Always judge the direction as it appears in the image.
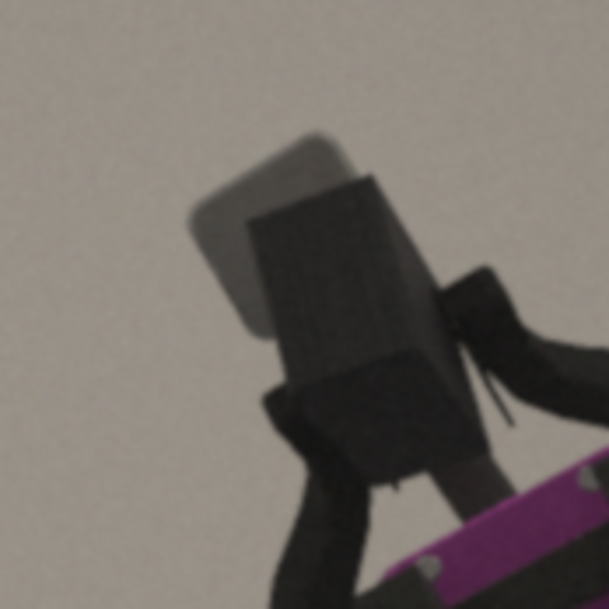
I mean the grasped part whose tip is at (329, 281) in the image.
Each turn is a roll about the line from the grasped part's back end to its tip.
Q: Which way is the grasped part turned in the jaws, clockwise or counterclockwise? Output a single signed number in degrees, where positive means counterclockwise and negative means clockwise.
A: -13

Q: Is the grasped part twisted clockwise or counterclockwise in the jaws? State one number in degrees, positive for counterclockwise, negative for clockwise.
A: -13
